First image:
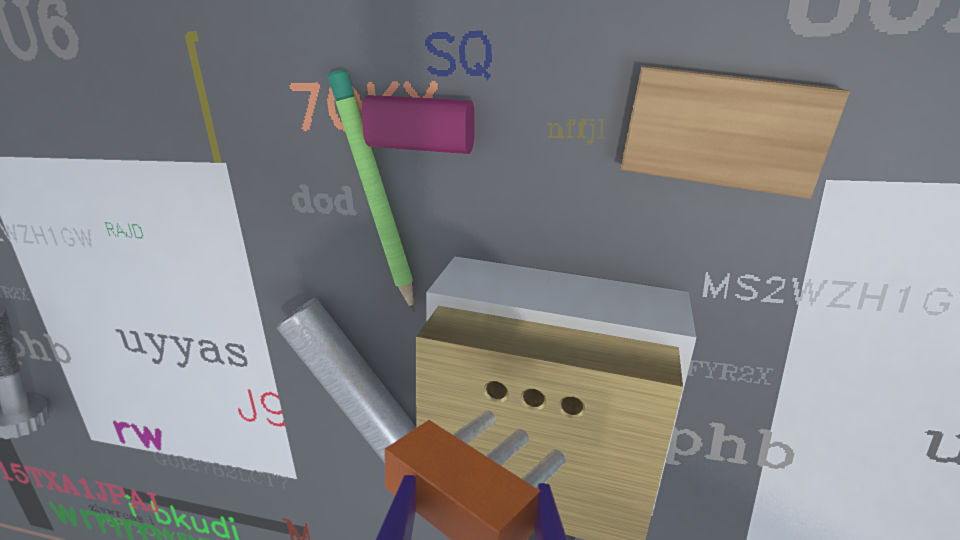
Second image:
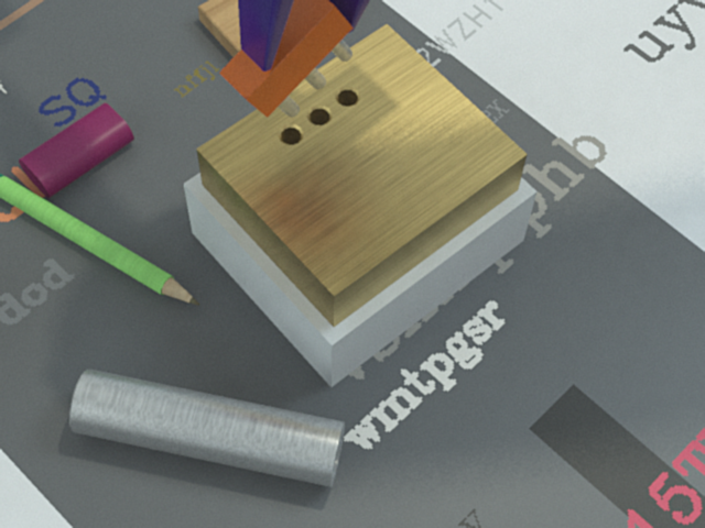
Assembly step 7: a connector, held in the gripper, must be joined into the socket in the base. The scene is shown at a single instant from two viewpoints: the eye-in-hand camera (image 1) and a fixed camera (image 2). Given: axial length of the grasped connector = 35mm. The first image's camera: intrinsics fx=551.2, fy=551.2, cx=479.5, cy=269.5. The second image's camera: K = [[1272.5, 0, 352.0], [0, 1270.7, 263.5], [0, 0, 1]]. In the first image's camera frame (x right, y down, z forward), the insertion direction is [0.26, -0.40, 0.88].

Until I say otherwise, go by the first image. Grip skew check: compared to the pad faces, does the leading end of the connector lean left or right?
right

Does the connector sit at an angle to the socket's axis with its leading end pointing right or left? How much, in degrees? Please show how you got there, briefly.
Leading end at (522, 436)
30 mm back along its center line: (450, 495)
If it were straight, that would be at (498, 520)
The difference has a component of 53.4 px left
At about 4.18 px/mm, that's 53.4 / 4.18 = 12.8 mm
Its back end leans asin(12.8 / 30) = 25° that way, so its leading end points right
So: right, 25°
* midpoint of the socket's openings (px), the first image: (533, 399)
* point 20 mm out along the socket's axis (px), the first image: (520, 442)
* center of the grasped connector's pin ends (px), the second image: (319, 82)
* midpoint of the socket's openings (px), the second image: (319, 115)
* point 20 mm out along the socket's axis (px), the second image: (319, 78)
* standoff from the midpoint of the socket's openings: 17.5 mm
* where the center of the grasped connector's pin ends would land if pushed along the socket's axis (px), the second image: (319, 115)
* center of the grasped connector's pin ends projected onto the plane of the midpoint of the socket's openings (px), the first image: (533, 399)

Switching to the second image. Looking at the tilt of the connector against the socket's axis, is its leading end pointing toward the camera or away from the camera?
away
